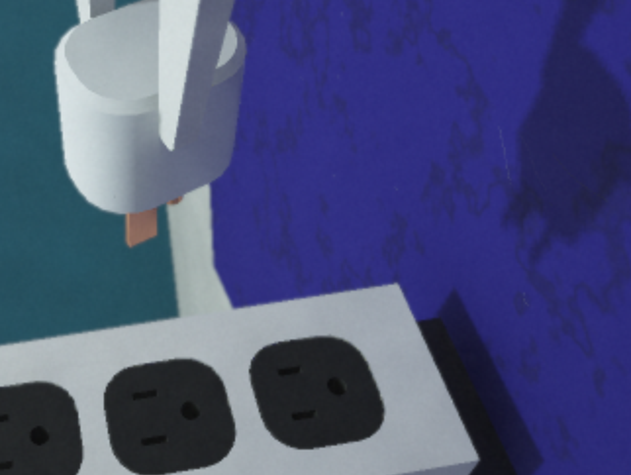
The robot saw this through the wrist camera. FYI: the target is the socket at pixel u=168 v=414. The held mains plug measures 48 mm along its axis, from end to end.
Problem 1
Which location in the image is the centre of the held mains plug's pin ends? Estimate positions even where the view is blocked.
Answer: (148, 208)
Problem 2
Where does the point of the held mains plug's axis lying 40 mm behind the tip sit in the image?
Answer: (150, 77)
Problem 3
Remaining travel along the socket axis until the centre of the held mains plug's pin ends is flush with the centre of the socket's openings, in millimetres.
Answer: 70.0 mm
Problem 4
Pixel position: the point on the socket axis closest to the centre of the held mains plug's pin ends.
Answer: (175, 262)
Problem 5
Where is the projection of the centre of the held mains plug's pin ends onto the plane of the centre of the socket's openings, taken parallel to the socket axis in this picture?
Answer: (147, 365)
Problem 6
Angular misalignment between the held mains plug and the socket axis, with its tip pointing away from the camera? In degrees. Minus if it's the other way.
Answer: 2
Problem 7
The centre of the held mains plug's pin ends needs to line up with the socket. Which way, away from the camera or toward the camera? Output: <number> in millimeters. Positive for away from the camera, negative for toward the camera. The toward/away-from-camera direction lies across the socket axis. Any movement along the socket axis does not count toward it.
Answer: -13.7
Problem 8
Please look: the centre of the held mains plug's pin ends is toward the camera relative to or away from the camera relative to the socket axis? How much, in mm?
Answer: Away, 13.7 mm
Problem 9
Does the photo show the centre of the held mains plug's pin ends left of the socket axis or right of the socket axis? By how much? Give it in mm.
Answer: Left, 6.0 mm
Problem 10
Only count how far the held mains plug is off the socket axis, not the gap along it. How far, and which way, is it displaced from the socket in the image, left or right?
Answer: 6.0 mm left
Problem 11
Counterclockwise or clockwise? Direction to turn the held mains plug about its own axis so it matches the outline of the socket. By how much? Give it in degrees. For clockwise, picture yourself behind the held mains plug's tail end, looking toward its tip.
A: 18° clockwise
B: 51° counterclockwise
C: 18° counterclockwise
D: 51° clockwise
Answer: A
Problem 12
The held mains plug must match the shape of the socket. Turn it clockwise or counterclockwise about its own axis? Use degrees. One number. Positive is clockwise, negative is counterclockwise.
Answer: 18
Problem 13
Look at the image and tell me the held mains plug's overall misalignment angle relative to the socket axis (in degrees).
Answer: 3°
